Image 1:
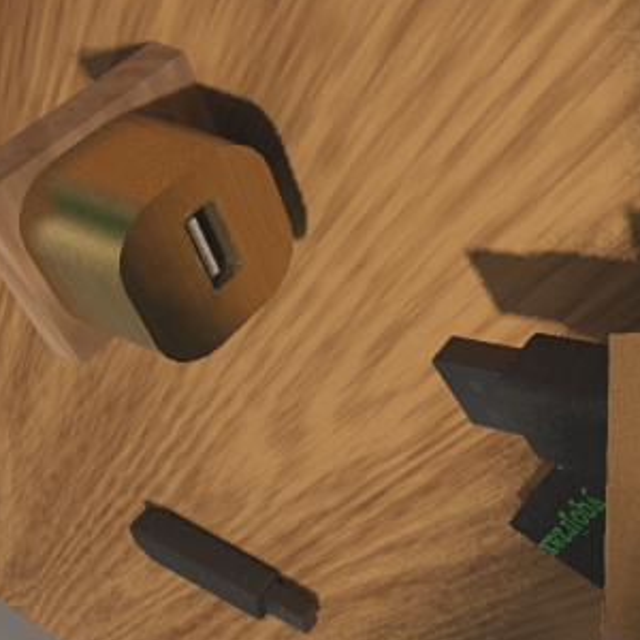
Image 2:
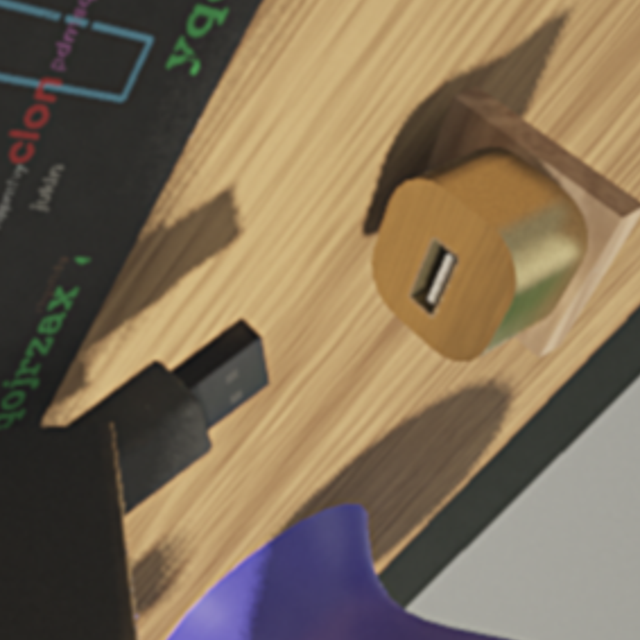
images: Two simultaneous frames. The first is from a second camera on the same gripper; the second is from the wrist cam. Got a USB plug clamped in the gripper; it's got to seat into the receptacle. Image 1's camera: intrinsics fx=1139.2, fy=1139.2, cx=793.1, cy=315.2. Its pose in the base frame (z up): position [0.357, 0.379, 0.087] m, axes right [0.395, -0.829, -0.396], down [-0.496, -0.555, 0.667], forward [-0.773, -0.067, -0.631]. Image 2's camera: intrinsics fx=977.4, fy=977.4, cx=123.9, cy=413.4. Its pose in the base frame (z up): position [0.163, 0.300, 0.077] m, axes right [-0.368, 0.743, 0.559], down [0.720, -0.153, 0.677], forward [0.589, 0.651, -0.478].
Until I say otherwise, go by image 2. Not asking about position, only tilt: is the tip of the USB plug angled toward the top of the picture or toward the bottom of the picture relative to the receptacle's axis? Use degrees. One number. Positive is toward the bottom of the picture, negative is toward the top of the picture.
-10
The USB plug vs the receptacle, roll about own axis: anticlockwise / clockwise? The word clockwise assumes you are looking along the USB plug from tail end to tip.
anticlockwise
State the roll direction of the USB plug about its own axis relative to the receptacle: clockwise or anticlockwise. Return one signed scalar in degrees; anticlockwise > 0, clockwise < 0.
3
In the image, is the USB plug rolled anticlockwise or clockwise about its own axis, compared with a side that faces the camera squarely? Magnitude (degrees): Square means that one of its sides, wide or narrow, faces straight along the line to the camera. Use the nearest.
29° anticlockwise
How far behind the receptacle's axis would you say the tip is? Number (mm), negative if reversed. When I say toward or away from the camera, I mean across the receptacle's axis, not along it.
-6.0
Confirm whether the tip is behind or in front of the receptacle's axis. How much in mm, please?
6.0 mm in front
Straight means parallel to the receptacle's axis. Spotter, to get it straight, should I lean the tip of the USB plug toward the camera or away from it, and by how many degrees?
Away from the camera, 14°
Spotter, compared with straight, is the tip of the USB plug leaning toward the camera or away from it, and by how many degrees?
Toward the camera, 14°
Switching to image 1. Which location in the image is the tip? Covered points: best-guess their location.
(461, 380)
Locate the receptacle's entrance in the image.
(213, 245)
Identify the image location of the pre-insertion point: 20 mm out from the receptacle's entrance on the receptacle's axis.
(341, 295)
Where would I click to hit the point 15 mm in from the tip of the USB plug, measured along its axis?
(556, 400)
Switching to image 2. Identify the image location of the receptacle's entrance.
(433, 278)
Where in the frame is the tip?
(256, 350)
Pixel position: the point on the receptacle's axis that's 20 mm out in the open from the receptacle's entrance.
(335, 328)
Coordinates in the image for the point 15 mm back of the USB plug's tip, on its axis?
(168, 417)
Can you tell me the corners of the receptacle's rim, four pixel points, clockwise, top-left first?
(434, 238), (458, 258), (432, 316), (410, 296)
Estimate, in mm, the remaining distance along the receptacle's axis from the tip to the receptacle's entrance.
37.1 mm
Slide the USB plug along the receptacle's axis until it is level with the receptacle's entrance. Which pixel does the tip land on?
(451, 252)
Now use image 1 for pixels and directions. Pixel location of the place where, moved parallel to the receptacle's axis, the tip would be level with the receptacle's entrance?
(222, 285)
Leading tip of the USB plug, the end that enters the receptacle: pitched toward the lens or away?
Away
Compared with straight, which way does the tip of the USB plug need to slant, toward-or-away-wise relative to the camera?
Toward the camera
